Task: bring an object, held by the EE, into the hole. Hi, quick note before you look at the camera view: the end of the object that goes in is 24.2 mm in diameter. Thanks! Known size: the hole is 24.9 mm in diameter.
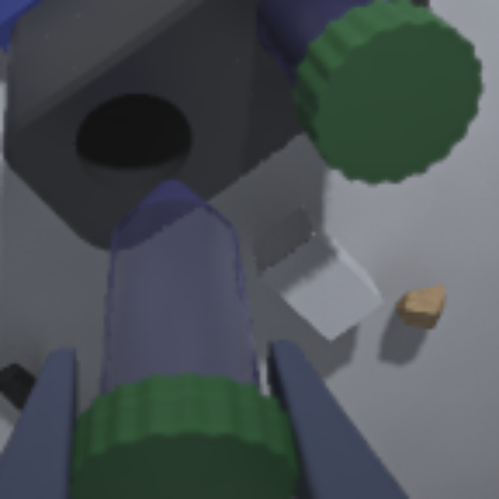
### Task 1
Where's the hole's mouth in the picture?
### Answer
[134, 143]
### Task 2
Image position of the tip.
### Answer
[171, 190]
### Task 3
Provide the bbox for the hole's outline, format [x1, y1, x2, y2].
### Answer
[75, 93, 192, 191]
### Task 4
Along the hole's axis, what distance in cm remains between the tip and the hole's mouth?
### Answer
0.31 cm
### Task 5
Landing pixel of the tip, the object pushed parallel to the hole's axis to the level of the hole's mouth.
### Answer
[169, 183]
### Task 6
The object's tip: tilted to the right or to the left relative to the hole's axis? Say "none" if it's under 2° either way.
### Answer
right
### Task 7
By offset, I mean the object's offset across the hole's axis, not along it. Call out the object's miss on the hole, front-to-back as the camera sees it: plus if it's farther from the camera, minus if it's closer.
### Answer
+12.3 mm
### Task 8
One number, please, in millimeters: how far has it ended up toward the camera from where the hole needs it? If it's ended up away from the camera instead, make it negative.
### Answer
-12.3 mm
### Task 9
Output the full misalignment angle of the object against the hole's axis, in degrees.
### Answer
8
